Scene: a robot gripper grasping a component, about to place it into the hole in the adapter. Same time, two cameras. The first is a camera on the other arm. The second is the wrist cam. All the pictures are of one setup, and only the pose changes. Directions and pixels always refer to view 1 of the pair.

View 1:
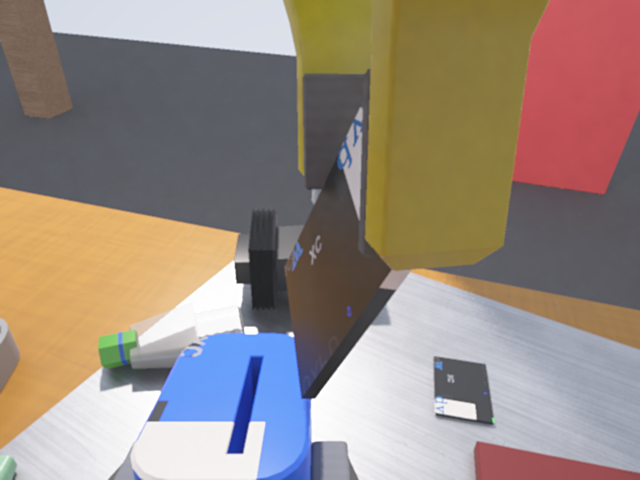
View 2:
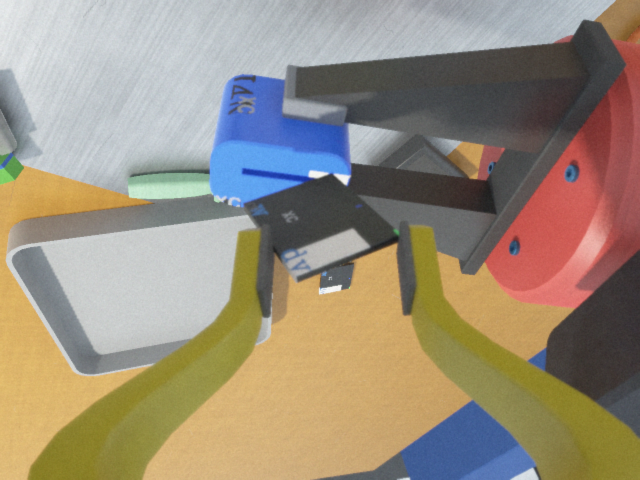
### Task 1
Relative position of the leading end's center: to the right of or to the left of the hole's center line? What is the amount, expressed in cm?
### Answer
0.84 cm right

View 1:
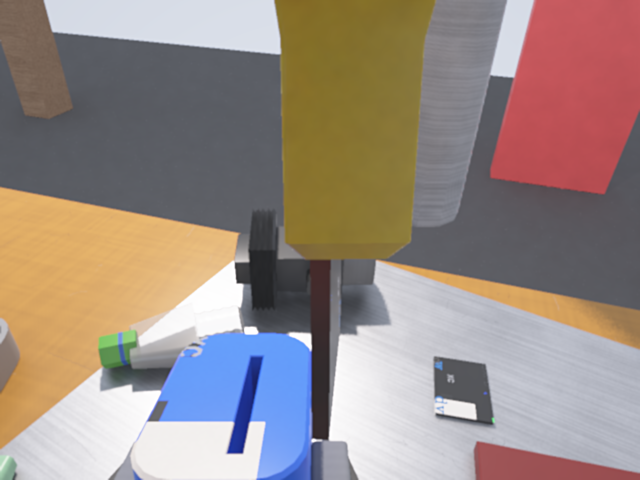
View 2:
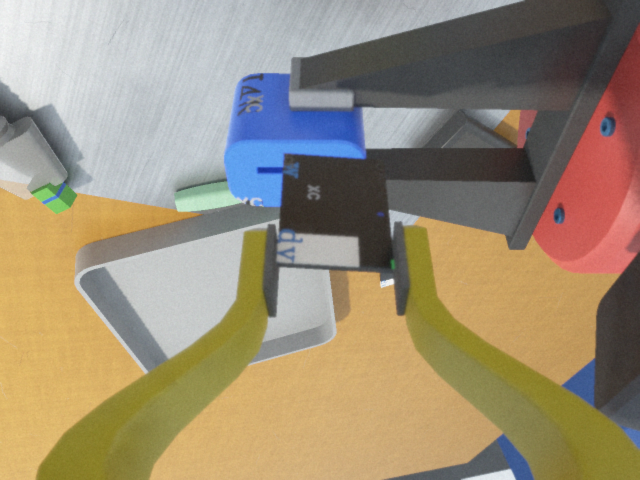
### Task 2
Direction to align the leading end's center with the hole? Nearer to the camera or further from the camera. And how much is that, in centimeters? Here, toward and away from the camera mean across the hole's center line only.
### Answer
0.92 cm further
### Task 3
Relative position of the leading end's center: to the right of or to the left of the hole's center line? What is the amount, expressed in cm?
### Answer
1.23 cm right

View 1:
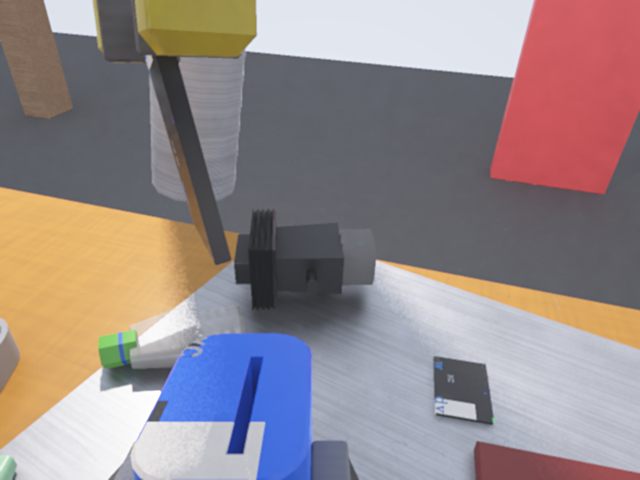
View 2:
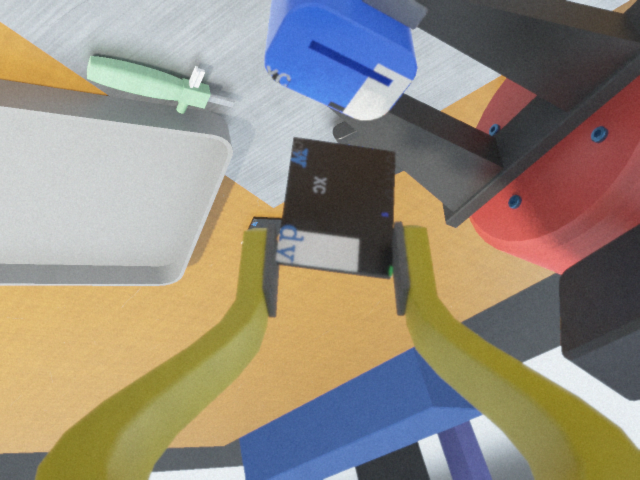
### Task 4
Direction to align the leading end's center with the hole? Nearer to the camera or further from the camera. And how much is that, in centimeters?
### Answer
0.12 cm nearer
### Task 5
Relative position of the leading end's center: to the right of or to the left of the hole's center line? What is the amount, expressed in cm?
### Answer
0.40 cm left

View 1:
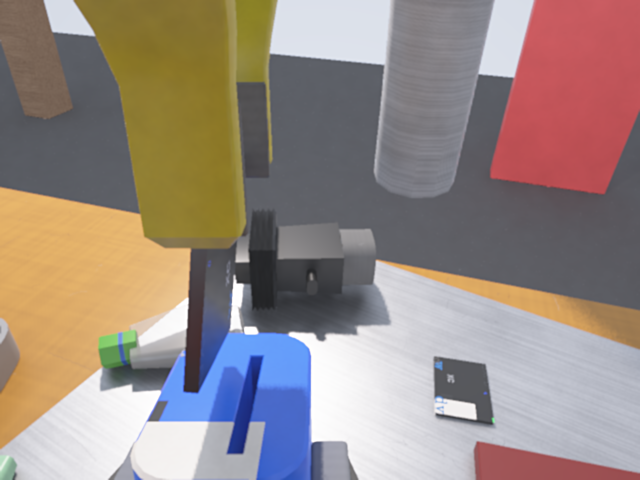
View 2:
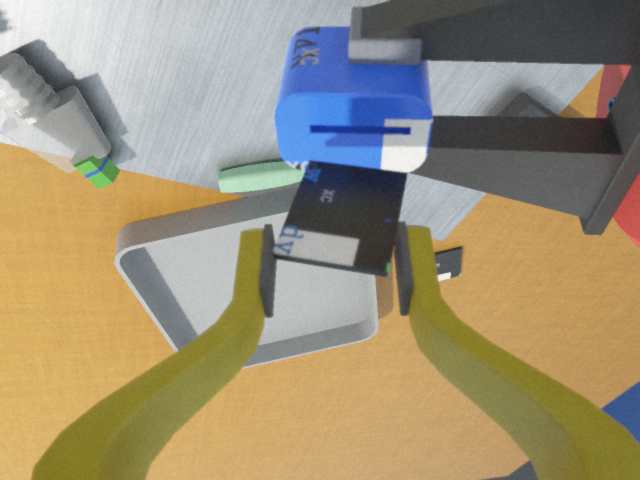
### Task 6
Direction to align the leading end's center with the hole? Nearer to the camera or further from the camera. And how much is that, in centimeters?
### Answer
0.14 cm nearer
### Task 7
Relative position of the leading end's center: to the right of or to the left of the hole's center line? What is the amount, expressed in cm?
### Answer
0.53 cm left

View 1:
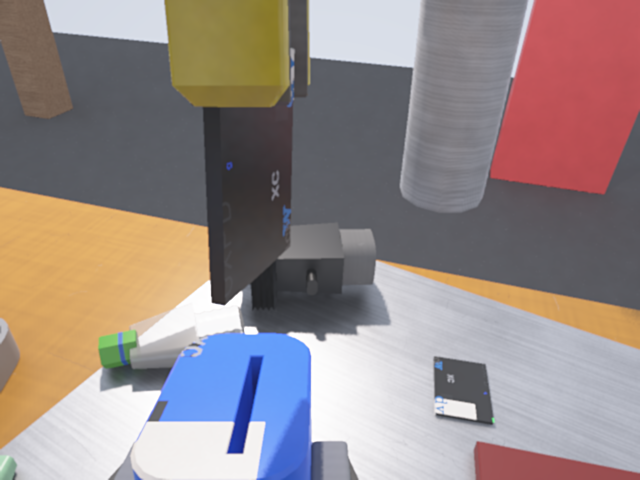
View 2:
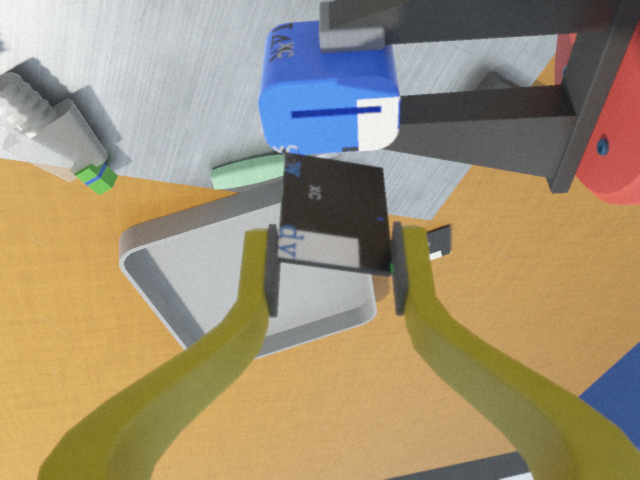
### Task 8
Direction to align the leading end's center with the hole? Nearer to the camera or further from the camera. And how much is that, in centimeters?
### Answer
0.03 cm nearer
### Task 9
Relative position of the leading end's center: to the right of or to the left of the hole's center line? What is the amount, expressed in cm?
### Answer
0.24 cm right

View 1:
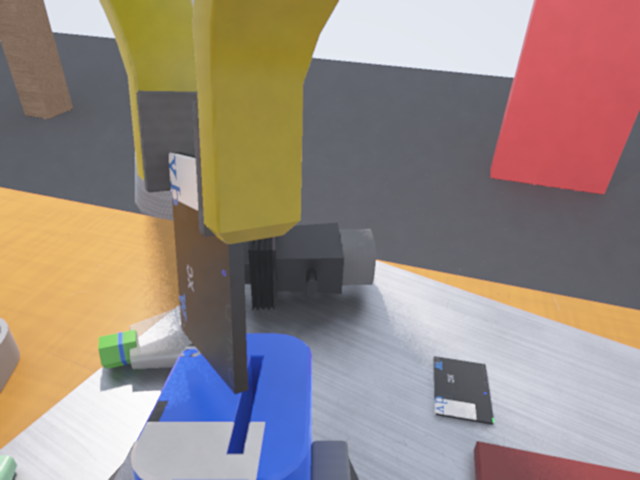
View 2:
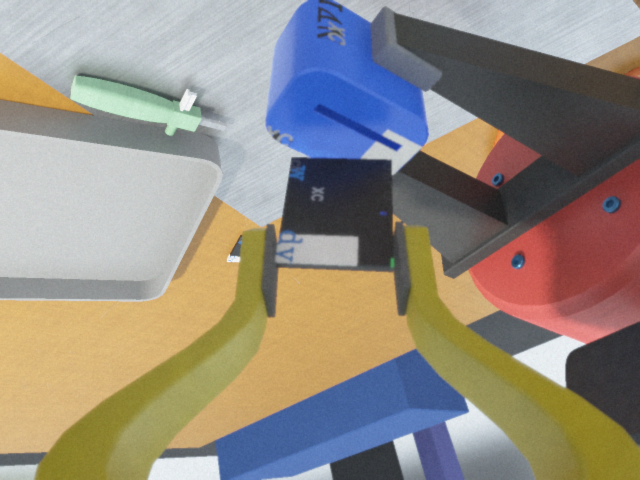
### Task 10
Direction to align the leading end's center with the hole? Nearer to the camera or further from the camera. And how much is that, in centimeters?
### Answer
0.26 cm nearer
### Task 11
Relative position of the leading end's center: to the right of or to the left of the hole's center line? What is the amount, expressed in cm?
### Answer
0.54 cm left
